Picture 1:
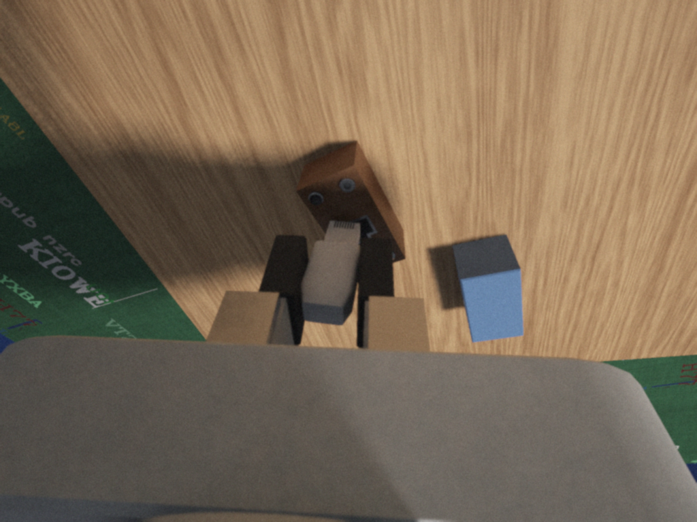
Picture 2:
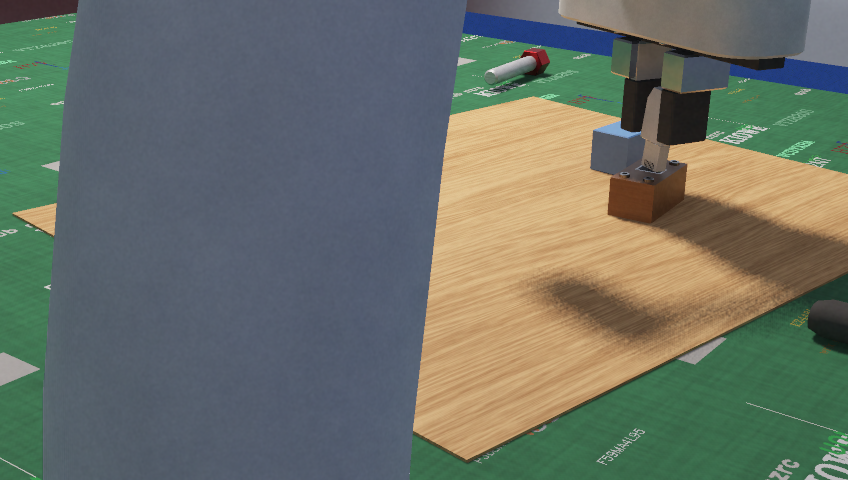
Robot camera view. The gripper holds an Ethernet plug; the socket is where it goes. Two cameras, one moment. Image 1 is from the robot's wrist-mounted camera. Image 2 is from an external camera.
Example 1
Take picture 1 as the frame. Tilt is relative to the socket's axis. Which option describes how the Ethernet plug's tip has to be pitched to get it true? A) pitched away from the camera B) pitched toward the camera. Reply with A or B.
A

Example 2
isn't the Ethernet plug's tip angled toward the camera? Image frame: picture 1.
yes

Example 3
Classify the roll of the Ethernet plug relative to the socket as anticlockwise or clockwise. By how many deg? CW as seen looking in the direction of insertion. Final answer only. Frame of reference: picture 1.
clockwise, 28 degrees

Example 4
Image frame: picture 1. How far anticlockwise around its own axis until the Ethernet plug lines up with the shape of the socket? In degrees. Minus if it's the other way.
28

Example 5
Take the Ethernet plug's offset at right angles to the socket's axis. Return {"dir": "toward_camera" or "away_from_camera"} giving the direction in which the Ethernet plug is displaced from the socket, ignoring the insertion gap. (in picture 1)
{"dir": "toward_camera"}

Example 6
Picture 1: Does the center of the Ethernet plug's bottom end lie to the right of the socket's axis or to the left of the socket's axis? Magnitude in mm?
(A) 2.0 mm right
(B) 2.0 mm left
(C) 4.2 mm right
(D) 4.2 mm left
D

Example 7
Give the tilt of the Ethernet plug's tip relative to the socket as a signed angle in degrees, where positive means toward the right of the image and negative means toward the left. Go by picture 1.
+5°

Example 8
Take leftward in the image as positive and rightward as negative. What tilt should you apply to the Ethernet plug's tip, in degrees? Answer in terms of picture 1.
5°
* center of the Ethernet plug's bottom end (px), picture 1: [345, 228]
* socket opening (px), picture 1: [355, 229]
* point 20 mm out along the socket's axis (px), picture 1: [353, 263]
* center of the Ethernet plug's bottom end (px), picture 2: [653, 167]
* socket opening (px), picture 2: [650, 169]
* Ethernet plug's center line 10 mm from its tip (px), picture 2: [656, 149]
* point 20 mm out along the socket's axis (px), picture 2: [654, 132]
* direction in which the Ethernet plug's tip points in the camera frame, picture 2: [-0.11, 0.91, 0.40]
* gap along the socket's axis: 2.4 mm
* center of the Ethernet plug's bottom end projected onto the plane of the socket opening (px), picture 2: [652, 172]
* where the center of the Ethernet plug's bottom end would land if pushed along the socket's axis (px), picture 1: [345, 224]
